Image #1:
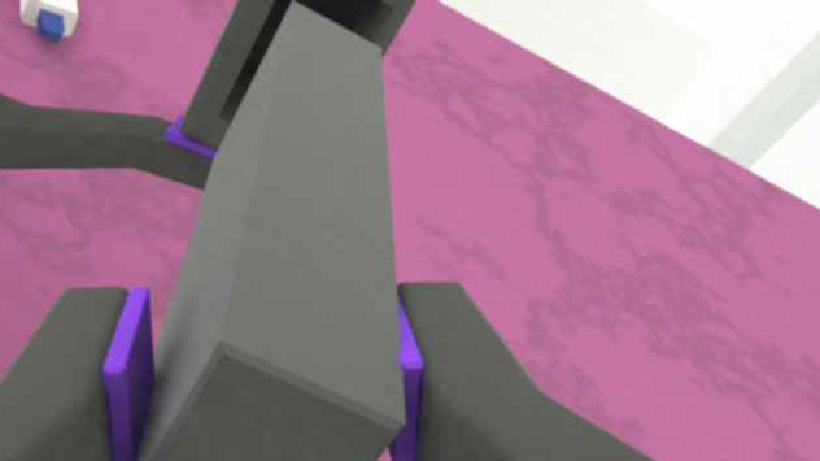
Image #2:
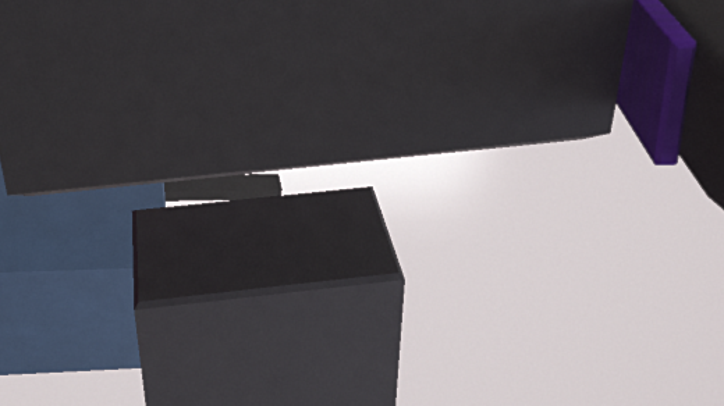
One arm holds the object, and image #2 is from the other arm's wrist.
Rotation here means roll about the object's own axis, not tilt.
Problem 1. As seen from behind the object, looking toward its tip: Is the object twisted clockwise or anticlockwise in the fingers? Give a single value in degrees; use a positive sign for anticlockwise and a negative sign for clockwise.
-27
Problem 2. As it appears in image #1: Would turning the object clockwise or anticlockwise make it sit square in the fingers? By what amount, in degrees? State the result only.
27° anticlockwise
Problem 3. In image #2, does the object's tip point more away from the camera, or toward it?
Toward
